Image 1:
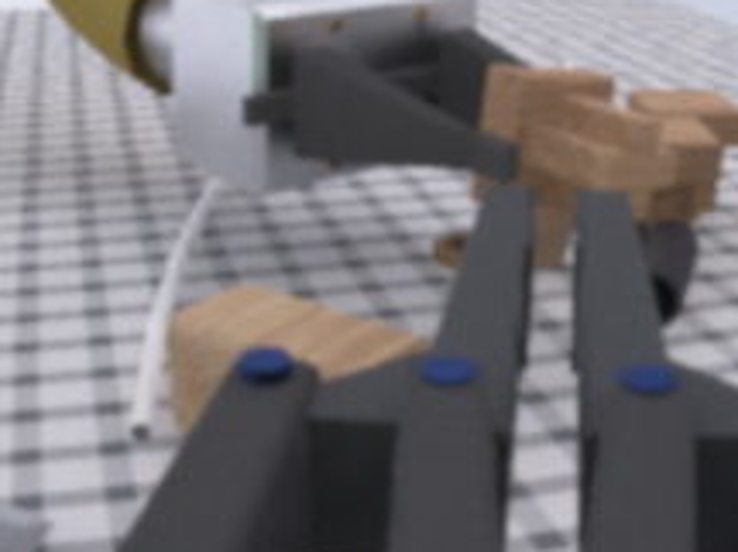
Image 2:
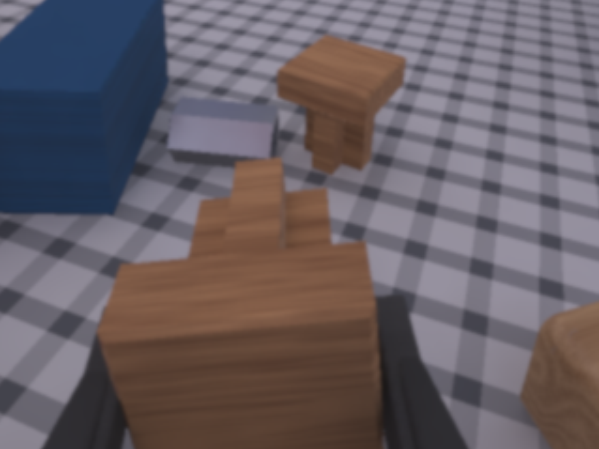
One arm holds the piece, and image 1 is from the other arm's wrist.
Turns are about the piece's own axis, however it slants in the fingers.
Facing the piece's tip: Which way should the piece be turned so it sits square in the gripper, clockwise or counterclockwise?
Counterclockwise
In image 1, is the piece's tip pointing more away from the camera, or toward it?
Toward
